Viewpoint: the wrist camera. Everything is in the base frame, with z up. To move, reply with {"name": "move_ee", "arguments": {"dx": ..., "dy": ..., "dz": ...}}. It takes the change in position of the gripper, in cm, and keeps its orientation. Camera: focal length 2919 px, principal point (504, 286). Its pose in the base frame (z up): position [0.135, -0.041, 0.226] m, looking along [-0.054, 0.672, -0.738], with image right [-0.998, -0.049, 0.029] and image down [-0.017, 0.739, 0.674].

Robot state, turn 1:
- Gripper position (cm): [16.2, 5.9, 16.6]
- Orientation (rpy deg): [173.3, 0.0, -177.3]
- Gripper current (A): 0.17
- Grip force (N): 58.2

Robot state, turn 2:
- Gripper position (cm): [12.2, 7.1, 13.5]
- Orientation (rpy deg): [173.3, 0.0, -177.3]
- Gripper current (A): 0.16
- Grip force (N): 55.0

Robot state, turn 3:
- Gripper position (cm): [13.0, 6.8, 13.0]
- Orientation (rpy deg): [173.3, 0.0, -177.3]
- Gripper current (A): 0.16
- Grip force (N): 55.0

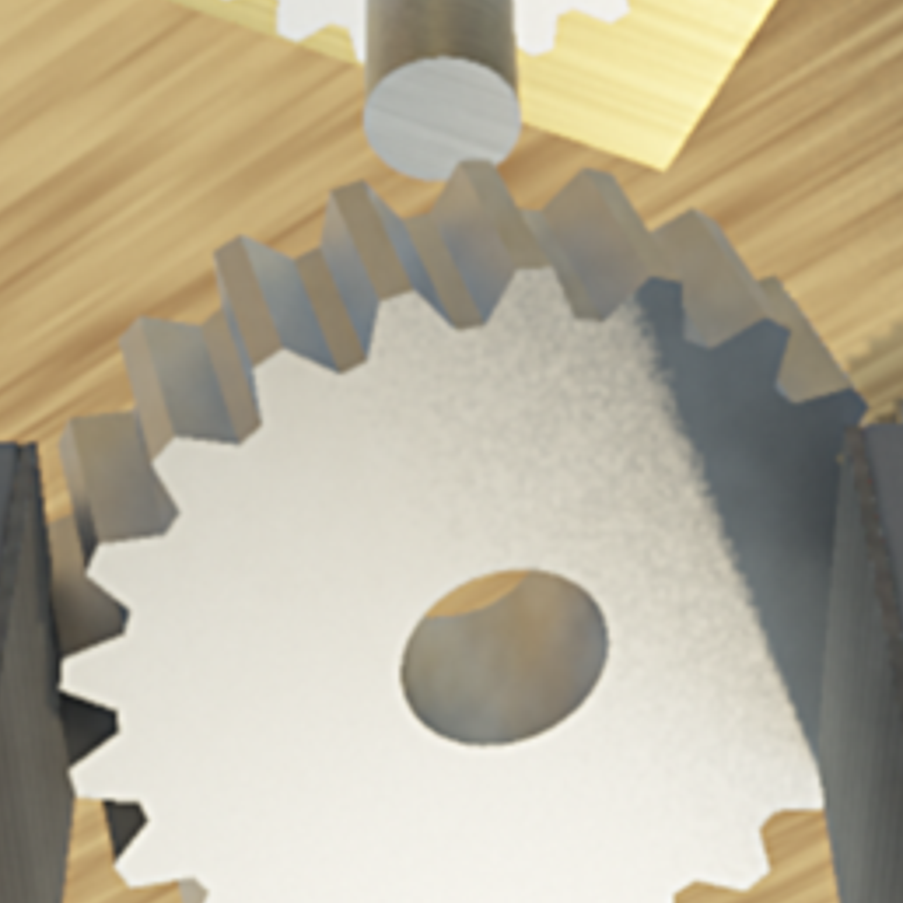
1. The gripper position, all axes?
[13.0, 6.8, 13.0]

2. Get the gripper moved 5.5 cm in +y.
{"name": "move_ee", "arguments": {"dx": 0.0, "dy": 5.5, "dz": 0.0}}

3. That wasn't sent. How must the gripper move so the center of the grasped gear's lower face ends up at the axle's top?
{"name": "move_ee", "arguments": {"dx": 0.0, "dy": 0.0, "dz": -3.3}}
